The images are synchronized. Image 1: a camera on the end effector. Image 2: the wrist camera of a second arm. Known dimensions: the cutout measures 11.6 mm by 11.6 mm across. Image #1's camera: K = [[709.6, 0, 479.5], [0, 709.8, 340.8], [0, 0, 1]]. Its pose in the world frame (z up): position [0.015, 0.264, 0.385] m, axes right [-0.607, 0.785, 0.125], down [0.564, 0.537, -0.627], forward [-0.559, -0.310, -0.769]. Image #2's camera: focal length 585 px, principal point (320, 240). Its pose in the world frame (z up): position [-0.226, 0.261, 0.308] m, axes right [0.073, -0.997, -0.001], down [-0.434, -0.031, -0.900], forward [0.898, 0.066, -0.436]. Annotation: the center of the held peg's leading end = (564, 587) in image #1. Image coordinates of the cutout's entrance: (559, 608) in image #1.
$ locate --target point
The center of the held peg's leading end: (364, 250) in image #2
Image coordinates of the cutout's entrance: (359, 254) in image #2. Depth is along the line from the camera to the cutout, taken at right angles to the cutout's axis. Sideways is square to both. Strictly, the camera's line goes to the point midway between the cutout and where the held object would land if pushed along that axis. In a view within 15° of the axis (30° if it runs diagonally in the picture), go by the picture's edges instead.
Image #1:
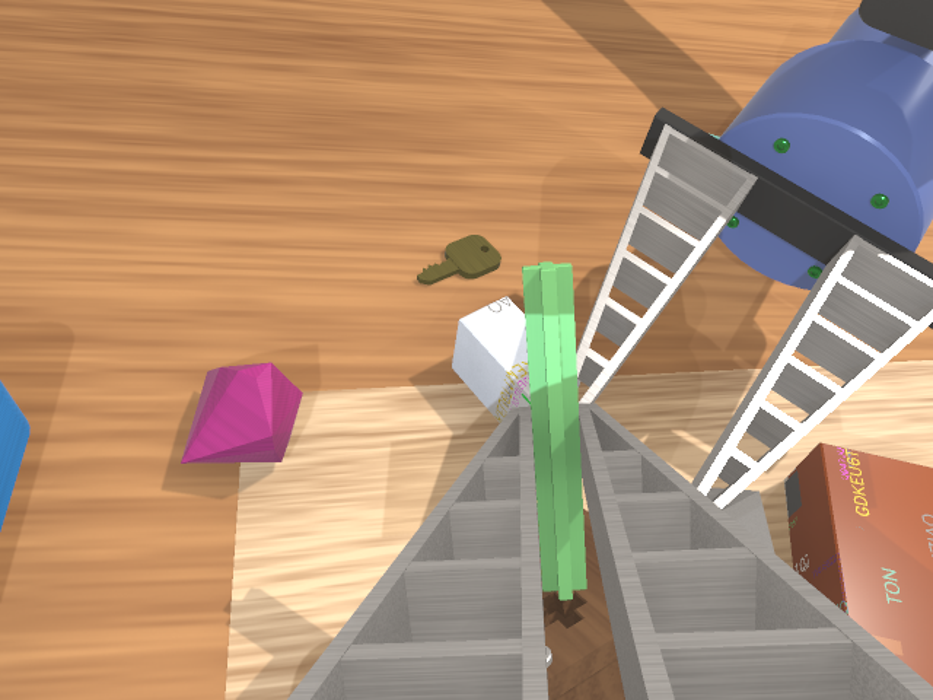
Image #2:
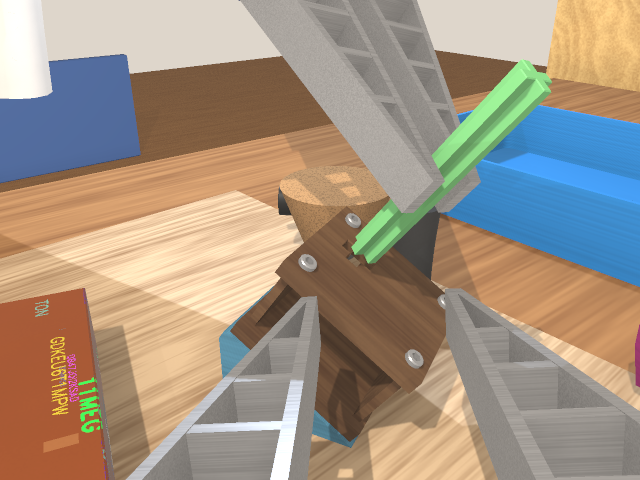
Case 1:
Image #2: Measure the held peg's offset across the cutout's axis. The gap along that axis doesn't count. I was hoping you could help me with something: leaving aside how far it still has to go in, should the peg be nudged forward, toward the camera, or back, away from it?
back
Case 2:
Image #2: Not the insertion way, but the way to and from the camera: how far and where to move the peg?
2 mm farther from the camera
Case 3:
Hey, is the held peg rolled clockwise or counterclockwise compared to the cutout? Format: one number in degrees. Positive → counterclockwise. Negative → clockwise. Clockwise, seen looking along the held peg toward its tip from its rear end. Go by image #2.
-31
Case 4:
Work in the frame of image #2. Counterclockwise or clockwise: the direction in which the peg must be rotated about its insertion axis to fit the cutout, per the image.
counterclockwise
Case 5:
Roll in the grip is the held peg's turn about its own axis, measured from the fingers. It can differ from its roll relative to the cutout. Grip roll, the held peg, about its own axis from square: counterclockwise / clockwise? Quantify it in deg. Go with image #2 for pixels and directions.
Counterclockwise, 1°
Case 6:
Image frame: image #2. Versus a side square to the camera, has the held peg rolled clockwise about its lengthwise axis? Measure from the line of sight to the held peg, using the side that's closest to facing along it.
Yes
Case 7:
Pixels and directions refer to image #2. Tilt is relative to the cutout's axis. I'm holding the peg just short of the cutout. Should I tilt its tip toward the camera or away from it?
Toward the camera.
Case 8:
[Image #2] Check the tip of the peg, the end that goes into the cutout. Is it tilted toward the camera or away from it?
Away from it
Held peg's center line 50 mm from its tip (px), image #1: (553, 385)
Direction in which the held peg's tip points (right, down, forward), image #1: [0.08, 0.96, 0.26]
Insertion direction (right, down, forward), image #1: [0.18, 0.92, 0.36]
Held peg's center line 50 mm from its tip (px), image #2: (464, 148)
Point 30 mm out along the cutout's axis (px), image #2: (413, 192)
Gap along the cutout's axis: 4 mm
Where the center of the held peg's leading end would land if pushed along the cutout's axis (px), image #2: (357, 258)
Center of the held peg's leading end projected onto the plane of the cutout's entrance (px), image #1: (566, 602)
